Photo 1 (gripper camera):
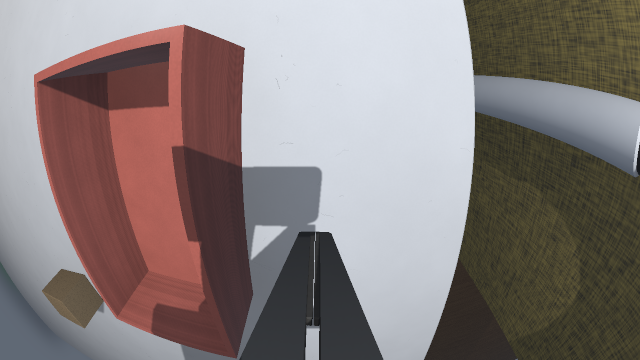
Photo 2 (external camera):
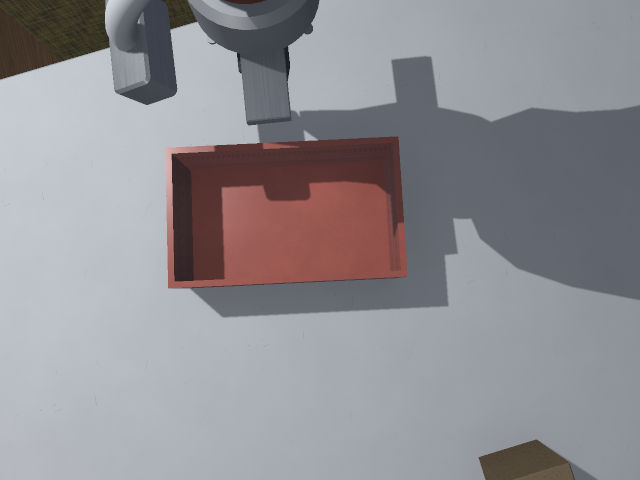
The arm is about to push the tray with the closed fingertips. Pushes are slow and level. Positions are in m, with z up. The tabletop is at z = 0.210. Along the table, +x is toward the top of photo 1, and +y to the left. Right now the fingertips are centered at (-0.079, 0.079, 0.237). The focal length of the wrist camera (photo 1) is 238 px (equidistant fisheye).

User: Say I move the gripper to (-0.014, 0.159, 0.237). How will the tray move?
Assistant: It slides, and turns counterclockwise by about 35° (seen from above).
